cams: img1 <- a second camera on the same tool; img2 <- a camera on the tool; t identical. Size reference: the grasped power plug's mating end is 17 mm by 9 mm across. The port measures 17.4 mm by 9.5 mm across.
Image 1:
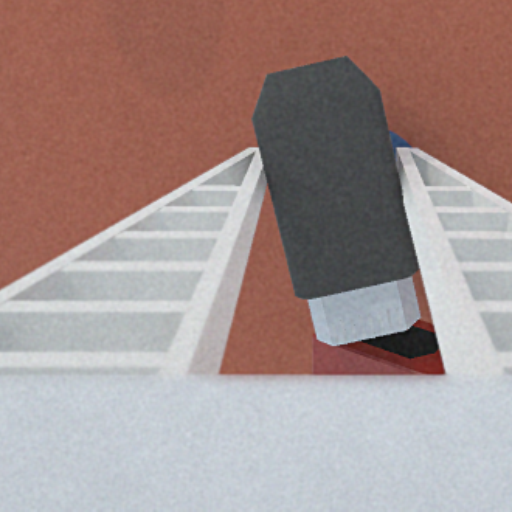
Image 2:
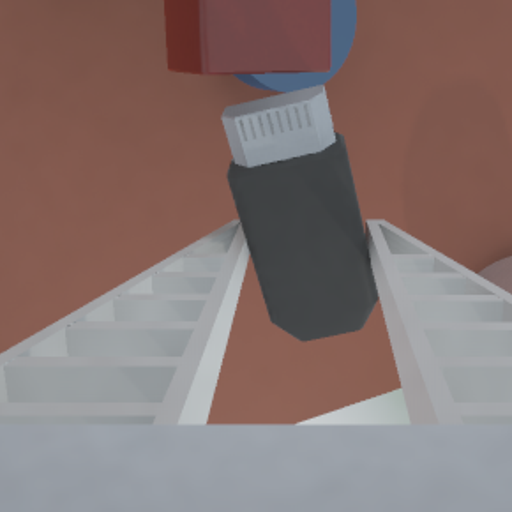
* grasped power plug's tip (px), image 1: [369, 327]
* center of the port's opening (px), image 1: [391, 334]
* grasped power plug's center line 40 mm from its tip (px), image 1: [312, 86]
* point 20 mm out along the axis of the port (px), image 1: [394, 225]
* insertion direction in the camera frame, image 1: [-0.01, 0.96, 0.26]
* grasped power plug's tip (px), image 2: [272, 102]
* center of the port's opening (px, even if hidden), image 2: [249, 71]
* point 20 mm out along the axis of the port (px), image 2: [252, 188]
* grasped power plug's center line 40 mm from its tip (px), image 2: [326, 309]
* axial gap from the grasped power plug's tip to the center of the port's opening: 4.5 mm
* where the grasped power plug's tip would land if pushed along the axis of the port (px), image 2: [272, 73]
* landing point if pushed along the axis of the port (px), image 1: [368, 352]
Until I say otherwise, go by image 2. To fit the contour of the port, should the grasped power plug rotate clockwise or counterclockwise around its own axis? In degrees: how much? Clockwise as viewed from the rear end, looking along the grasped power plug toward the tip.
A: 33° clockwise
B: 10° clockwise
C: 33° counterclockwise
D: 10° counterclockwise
A
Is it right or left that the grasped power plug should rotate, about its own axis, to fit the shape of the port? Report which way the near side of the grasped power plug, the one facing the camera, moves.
right
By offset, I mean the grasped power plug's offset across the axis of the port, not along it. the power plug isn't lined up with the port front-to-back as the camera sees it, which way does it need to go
back, away from the camera
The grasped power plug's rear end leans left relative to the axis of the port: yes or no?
no
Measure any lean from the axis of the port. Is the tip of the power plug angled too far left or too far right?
Too far left
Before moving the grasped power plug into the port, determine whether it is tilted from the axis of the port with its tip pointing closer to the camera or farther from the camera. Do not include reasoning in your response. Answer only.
closer
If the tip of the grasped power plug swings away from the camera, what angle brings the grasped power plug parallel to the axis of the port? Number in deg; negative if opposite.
7
